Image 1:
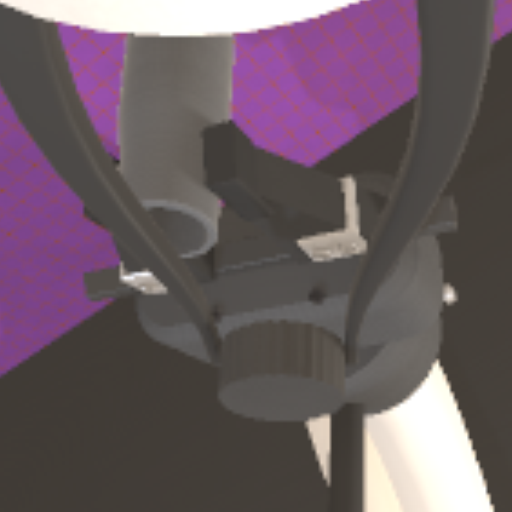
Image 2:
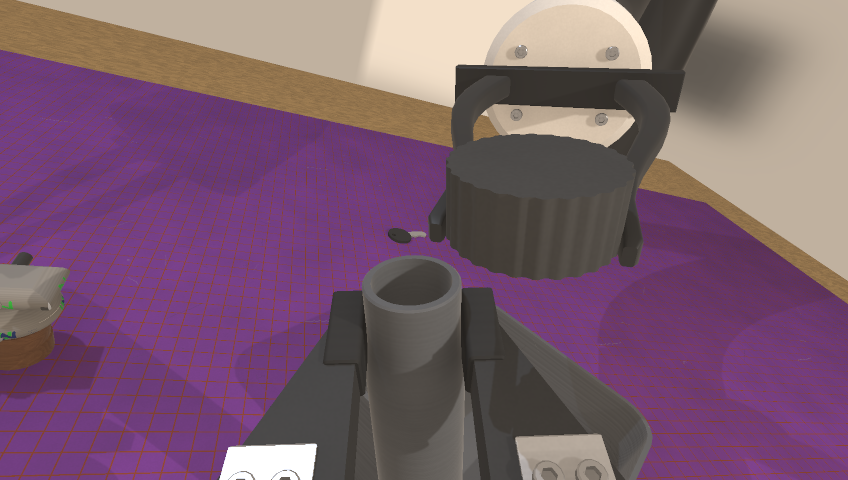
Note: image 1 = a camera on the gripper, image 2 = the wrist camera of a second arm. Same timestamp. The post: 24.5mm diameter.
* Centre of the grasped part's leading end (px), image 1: (283, 348)
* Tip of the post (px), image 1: (166, 232)
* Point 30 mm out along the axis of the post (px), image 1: (156, 346)
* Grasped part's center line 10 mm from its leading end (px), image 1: (282, 386)
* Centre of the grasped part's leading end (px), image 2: (529, 232)
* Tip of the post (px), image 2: (411, 280)
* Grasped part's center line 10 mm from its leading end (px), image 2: (535, 180)
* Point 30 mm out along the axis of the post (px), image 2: (406, 164)
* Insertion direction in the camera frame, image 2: [0.03, 0.86, 0.50]
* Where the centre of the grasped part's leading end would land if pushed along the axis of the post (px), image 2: (519, 335)
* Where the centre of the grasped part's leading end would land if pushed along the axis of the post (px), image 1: (285, 261)

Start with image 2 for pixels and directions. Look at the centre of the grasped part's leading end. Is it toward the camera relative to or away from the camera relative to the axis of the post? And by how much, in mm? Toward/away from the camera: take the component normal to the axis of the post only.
Toward, 18.8 mm

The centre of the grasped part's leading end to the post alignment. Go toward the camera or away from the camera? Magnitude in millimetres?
Away, 18.8 mm
